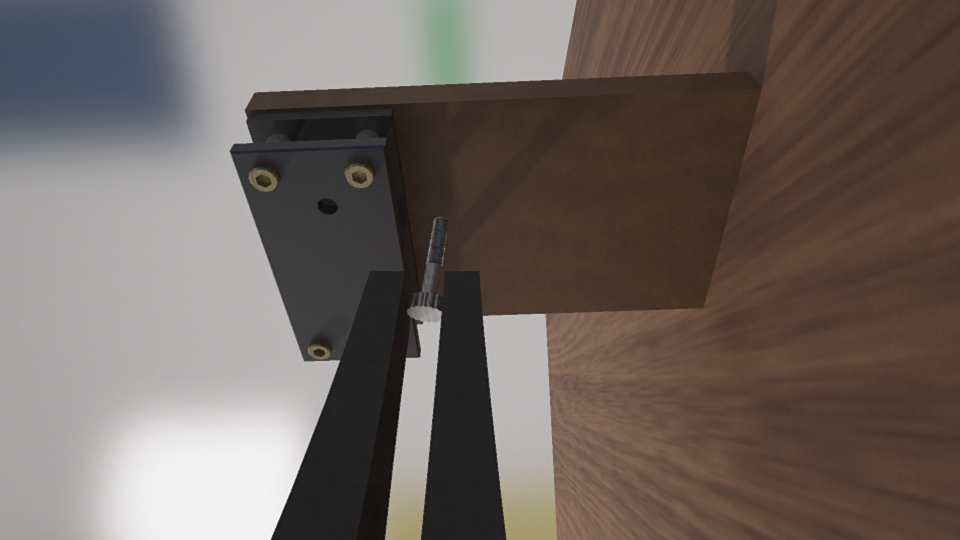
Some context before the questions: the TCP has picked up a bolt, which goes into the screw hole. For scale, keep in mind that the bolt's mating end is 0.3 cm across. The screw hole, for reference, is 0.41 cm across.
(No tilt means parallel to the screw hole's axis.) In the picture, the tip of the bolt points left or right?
right
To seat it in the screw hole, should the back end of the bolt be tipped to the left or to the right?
right
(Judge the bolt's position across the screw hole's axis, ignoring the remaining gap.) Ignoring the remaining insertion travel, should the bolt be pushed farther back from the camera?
Yes.
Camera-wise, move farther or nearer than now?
Farther
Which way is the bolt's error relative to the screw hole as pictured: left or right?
Right
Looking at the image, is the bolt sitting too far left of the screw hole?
No
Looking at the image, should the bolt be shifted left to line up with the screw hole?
Yes
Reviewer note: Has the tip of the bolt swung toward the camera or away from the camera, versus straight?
The tip has swung 22° toward the camera.
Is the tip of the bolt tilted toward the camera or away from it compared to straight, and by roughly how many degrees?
Toward the camera, 22°
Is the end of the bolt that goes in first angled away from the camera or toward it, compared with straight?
toward
